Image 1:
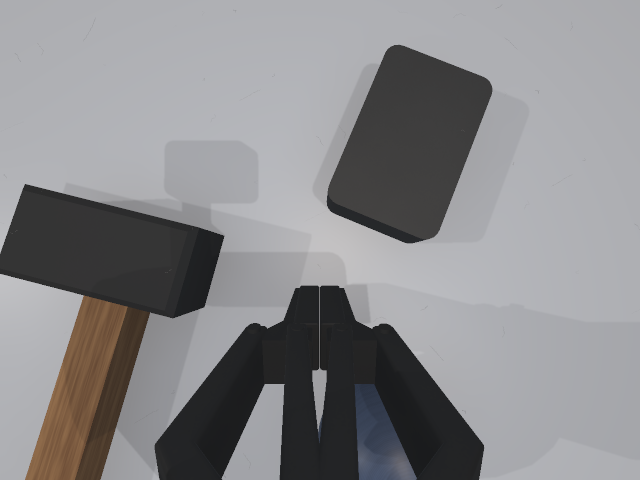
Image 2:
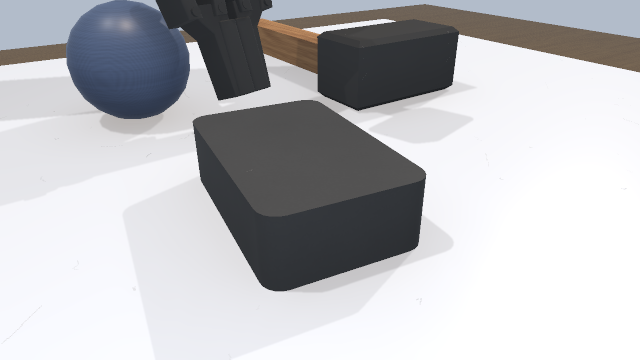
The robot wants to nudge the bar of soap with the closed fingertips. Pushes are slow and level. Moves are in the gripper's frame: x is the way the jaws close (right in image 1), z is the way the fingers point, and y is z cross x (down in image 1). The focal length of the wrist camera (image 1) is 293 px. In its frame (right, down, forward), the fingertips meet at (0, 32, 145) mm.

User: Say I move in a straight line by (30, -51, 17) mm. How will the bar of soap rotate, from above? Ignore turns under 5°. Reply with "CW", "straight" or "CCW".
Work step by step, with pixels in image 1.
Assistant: The push goes from (319, 303) to (378, 197).
In image 1, it goes mostly up.
The center of mass is at (404, 149).
The push's line passes through the center of mass.
Pushing up, through the center of mass, slides it with almost no turn.
Answer: straight
